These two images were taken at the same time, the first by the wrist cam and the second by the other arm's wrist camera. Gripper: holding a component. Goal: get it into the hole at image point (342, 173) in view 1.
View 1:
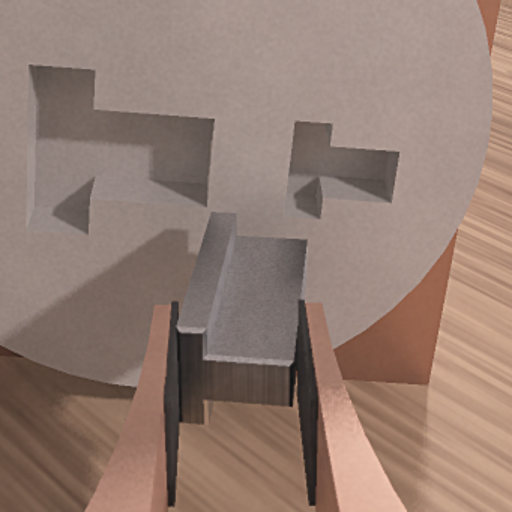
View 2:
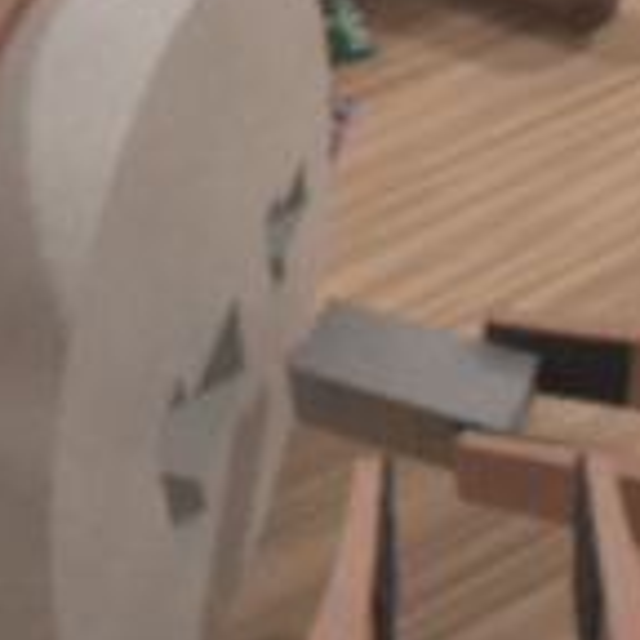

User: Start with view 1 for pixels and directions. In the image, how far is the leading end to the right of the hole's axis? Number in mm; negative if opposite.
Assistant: -14.3
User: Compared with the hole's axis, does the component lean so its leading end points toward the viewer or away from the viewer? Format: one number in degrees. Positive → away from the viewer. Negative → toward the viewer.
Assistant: 2
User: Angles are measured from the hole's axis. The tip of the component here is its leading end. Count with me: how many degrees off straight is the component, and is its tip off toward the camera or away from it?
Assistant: 2 degrees, away from the camera.
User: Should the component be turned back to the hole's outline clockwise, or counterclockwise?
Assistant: clockwise
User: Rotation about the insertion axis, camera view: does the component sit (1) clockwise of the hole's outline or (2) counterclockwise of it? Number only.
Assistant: 2
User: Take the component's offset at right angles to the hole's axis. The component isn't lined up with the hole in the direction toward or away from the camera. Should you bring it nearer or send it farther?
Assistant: Nearer
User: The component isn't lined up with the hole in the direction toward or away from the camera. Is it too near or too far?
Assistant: Too far
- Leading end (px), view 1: (259, 255)
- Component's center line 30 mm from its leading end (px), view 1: (235, 378)
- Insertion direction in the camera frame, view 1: [0.00, -0.36, 0.93]
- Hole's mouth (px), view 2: (287, 221)
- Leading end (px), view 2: (309, 351)
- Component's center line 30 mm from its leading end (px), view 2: (519, 414)
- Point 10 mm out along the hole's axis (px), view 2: (358, 234)
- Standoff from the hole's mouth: 6.0 mm
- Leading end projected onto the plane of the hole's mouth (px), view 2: (267, 342)
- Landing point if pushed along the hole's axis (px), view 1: (258, 235)
